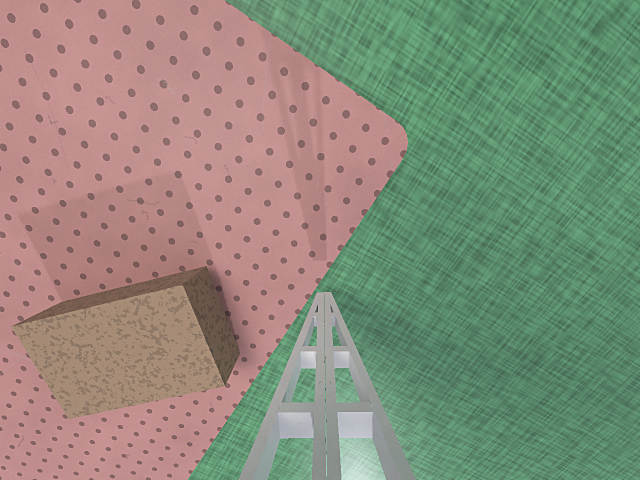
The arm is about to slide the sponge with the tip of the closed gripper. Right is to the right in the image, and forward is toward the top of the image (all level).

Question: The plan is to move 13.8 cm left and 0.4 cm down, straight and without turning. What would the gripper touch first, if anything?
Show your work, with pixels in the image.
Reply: Path of the gripper's tip: (324, 295) to (79, 292)
Height above the table: 1.0 cm to 0.6 cm
After 5.7 cm, a finger hits the sponge at (195, 316).
Answer: The sponge
